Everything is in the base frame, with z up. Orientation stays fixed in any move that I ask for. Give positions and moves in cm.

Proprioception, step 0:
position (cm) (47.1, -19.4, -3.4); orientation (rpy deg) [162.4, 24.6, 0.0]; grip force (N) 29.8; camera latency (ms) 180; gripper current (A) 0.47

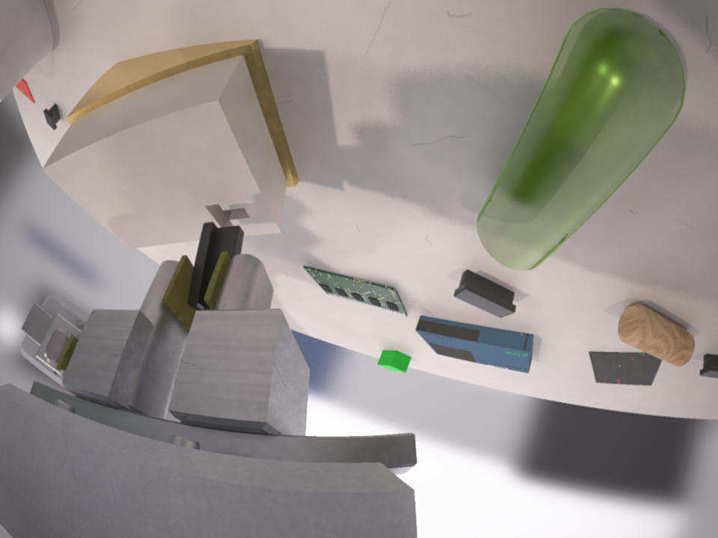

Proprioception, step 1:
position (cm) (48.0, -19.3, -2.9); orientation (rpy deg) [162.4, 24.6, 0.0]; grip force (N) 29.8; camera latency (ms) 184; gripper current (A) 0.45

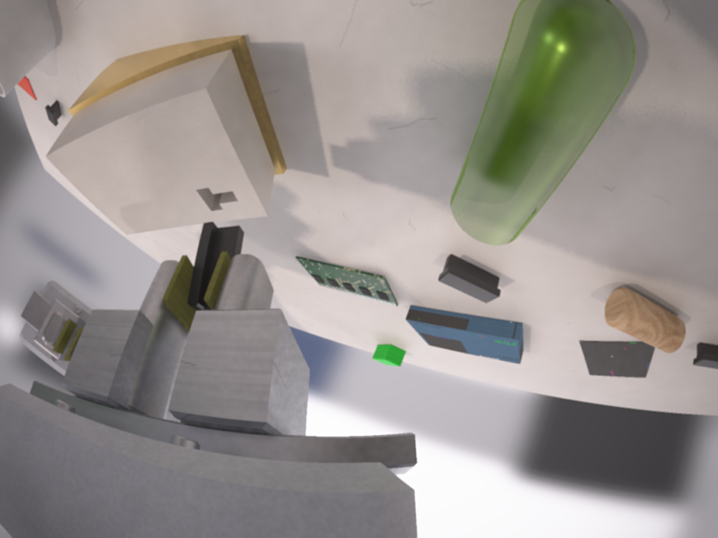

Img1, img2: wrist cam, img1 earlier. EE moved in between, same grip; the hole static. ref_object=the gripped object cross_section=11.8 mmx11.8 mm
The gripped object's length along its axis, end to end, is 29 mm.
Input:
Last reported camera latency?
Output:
184 ms
